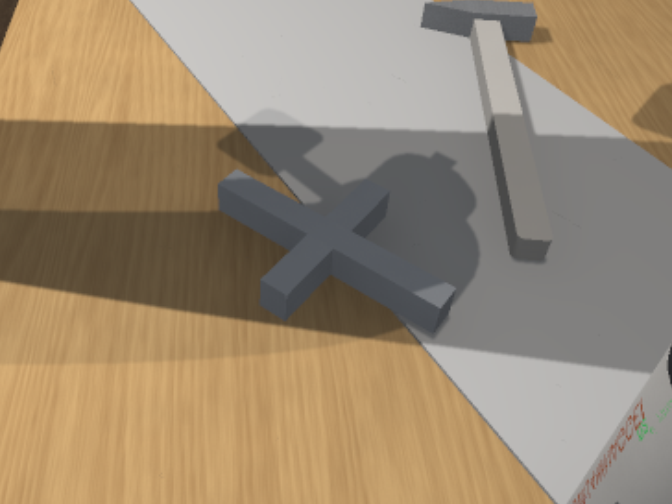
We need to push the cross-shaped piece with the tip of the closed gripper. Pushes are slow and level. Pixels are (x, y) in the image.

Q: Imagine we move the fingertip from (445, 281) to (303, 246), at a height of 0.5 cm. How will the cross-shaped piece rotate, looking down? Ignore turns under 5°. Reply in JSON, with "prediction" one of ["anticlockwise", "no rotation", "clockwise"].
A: {"prediction": "no rotation"}
